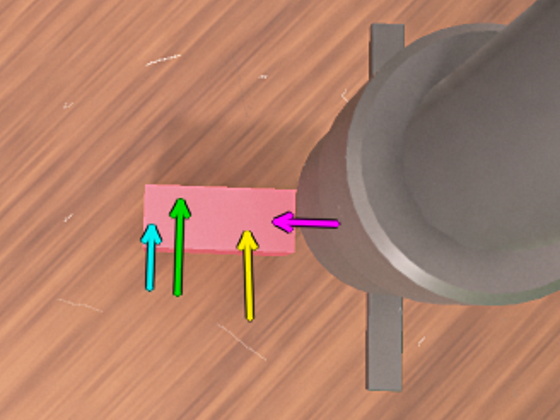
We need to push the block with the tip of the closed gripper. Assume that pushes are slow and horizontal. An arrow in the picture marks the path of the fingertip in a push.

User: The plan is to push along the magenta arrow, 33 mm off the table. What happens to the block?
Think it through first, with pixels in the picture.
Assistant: The push goes from (336, 223) to (276, 221).
In the picture, it goes mostly left.
The center of mass is at (216, 221).
The push's line passes through the center of mass.
Pushing left, through the center of mass, slides it with almost no turn.
Answer: It slides along with almost no turn.
